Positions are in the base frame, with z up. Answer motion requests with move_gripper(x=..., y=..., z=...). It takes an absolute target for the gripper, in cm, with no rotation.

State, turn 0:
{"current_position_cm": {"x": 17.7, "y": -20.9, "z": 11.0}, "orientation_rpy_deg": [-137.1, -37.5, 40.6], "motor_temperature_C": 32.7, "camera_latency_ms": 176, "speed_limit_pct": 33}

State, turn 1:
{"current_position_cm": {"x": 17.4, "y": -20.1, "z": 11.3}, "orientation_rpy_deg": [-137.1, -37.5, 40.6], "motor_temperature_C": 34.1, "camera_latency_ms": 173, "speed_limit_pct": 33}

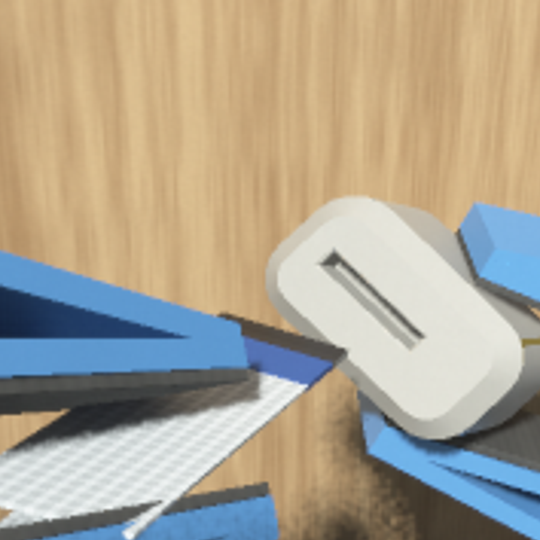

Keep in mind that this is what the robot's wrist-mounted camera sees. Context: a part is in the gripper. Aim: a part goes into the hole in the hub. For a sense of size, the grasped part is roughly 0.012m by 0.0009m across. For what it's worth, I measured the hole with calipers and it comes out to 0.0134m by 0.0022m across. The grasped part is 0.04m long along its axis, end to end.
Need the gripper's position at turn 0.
{"x": 17.7, "y": -20.9, "z": 11.0}
